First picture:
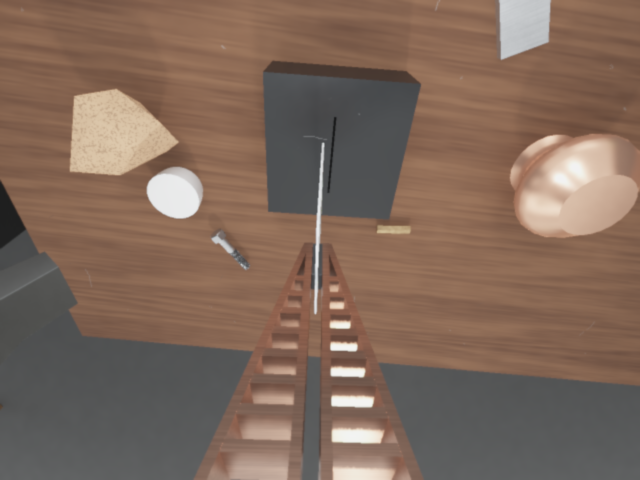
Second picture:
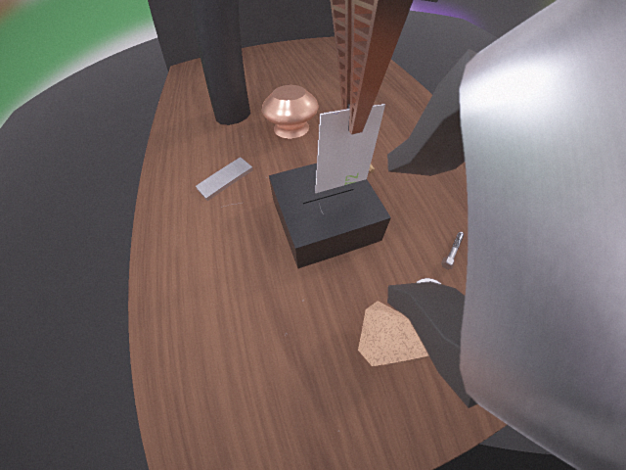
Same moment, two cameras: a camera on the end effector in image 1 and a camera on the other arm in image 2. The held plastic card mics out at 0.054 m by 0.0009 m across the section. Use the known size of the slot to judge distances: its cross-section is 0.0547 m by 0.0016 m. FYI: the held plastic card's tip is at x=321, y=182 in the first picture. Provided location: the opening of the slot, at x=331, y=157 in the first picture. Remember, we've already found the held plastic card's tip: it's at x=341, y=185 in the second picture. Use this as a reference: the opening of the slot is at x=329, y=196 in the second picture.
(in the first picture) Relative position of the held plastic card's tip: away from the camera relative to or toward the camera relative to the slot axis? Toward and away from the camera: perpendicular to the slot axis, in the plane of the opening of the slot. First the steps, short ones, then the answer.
The first picture: tip at x=321, y=182, slot at x=331, y=157
The second picture: tip at x=341, y=185, slot at x=329, y=196
Let g be the gap along the axis, d the offset away from the first picture's camera, and s the offset to the right in the first picture
s ≈ -6.7 mm
In the first picture it looks 15.2 mm out along the axis: 0.39 g + 0.92 d + 0.04 s = 15.2
In the second picture it looks 10.7 mm out along the axis: 0.64 g + 0.38 d + 0.67 s = 10.7
Solving: g = 18.4 mm, d = 9.0 mm
=> away

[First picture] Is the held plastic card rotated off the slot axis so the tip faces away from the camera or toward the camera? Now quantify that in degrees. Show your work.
Tip at x=321, y=182
50 mm back along its center line: x=319, y=227
If it were straight, that would be at x=320, y=225
The difference has a component of 2.6 px away from the camera
At about 1.54 px/mm, that's 2.6 / 1.54 = 1.7 mm
Its tail end leans asin(1.7 / 50) = 2° that way, so its tip points toward the camera
=> toward, 2°

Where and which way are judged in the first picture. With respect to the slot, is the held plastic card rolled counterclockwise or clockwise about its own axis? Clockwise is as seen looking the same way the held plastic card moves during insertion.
counterclockwise
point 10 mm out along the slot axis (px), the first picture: x=331, y=163
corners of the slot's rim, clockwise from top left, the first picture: x=333, y=118, x=336, y=118, x=329, y=192, x=327, y=192
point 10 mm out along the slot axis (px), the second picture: x=329, y=189
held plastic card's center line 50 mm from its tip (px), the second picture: x=348, y=145
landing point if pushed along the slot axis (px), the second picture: x=340, y=197
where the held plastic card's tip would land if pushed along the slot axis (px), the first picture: x=322, y=170
